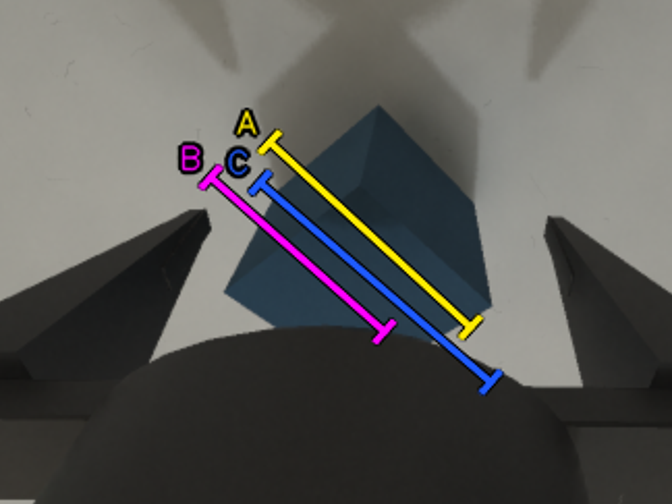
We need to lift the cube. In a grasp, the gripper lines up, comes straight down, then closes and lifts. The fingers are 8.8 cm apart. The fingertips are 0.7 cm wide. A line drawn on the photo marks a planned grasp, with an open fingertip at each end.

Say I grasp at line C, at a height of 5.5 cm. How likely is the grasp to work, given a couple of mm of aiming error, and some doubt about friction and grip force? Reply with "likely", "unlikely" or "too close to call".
unlikely
